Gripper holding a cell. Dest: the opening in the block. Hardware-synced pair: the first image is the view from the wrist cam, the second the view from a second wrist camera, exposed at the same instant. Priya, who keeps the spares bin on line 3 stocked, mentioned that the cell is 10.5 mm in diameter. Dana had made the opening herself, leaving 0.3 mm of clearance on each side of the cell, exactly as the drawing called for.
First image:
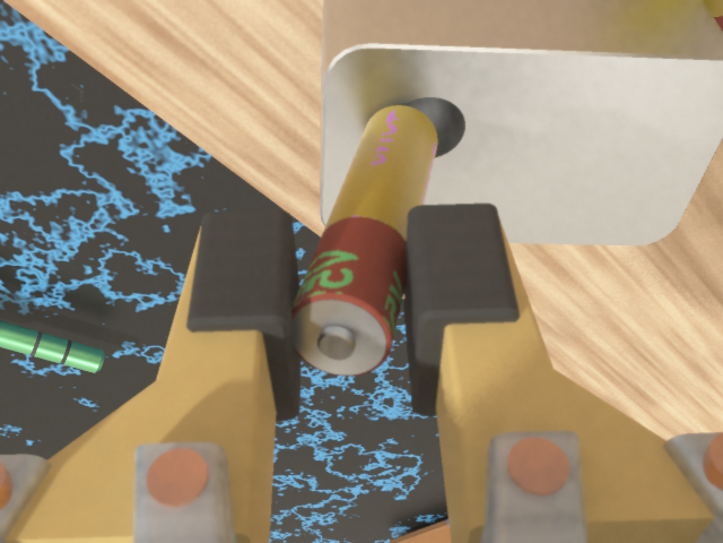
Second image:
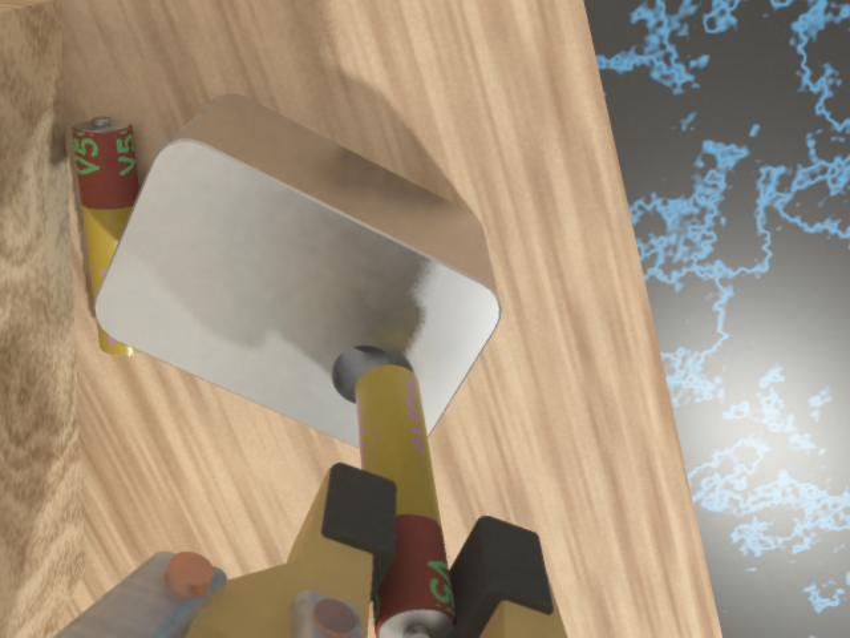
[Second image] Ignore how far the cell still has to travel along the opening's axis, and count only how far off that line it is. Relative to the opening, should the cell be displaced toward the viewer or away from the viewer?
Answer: Toward the viewer
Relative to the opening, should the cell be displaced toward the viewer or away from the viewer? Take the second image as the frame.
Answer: Toward the viewer
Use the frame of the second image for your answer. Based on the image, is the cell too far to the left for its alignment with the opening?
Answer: No
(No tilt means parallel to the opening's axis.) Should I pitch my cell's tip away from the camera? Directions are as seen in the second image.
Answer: Yes.
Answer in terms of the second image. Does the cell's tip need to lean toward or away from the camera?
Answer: It needs to lean away from the camera.
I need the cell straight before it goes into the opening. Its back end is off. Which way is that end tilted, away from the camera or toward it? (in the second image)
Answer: Away from the camera.
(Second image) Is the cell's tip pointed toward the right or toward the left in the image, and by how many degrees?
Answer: Toward the left, 7°
